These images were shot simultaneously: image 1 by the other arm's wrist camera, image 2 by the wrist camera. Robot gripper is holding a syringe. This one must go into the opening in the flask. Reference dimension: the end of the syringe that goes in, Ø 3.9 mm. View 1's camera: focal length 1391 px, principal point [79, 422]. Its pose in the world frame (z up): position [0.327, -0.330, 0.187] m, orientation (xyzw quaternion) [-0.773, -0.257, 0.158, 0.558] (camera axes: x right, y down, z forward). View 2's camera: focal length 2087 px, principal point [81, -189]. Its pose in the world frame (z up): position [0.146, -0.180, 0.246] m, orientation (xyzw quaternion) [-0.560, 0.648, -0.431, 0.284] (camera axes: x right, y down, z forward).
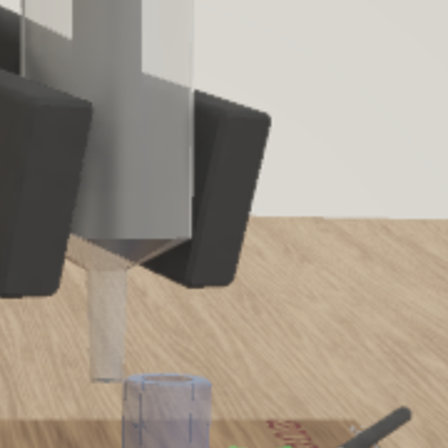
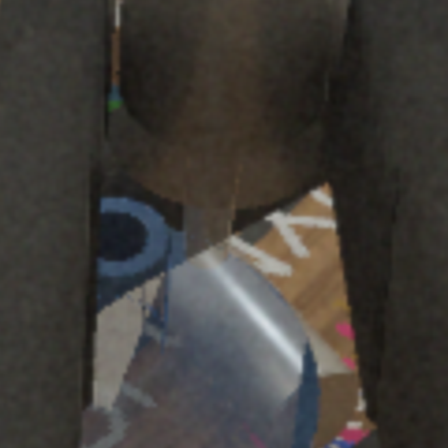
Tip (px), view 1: [106, 380]
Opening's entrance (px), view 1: [167, 378]
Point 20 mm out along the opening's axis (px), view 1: [172, 167]
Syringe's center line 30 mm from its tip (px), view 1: [107, 52]
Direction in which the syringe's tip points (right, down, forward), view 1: [0.00, 0.99, 0.15]
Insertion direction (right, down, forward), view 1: [-0.01, 0.99, 0.17]
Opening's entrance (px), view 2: [115, 236]
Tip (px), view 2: [205, 252]
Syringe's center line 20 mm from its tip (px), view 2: [222, 54]
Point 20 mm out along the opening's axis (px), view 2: [124, 33]
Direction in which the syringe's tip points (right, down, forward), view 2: [-0.02, 0.79, 0.61]
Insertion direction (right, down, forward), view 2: [-0.02, 0.81, 0.59]
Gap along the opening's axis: 0.2 mm
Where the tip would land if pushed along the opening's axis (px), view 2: [205, 254]
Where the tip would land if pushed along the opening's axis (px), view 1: [106, 382]

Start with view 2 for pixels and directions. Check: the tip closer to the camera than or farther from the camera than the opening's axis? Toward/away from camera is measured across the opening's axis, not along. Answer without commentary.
Closer

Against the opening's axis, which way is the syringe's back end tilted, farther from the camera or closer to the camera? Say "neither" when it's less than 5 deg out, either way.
neither
